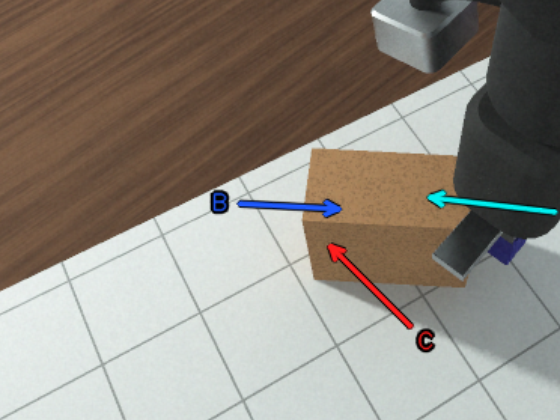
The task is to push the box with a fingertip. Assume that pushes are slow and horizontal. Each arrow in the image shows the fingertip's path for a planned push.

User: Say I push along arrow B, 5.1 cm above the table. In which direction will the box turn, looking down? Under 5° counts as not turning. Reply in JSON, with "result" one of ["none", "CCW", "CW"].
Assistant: {"result": "none"}
